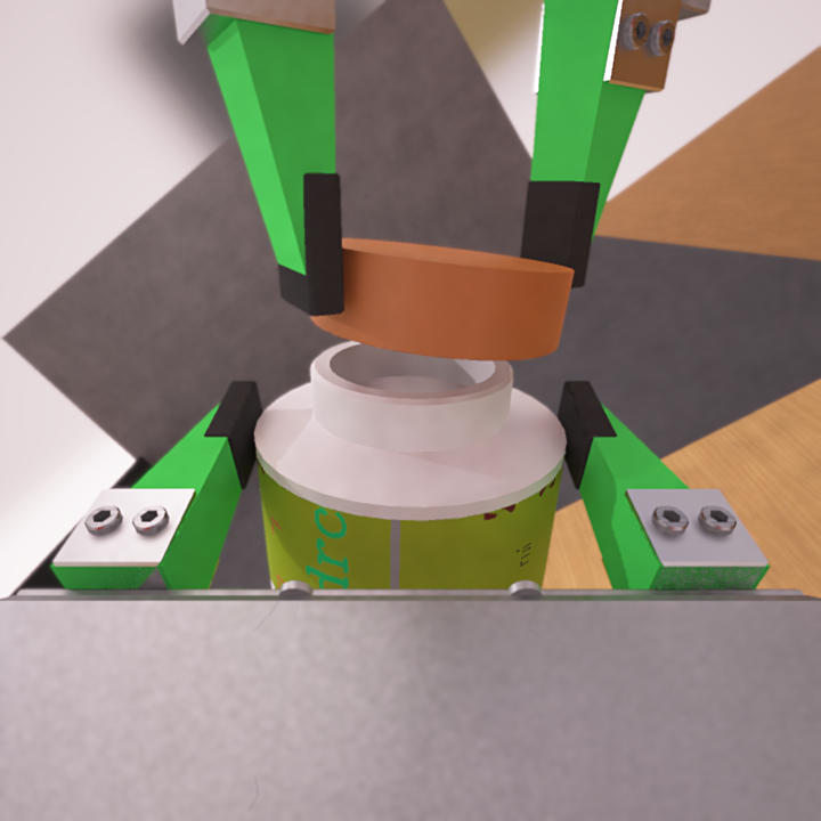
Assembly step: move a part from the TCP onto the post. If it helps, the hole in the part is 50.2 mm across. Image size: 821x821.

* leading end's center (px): (434, 326)
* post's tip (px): (412, 361)
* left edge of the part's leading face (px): (313, 312)
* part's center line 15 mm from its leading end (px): (442, 256)
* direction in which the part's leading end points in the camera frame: [-0.11, 0.93, 0.35]
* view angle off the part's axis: 79°
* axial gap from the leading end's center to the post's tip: 10.7 mm
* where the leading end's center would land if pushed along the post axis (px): (432, 372)
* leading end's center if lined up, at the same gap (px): (413, 318)
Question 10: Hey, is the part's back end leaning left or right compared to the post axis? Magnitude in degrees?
right, 5°
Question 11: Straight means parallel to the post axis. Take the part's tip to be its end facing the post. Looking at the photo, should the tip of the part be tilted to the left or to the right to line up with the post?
To the right.
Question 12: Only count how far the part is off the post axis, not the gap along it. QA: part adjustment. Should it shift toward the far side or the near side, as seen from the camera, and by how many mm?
Far side, 7.2 mm
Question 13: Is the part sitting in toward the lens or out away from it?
in
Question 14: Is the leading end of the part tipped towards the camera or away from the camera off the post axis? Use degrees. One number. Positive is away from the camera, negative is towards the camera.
-3
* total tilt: 6°
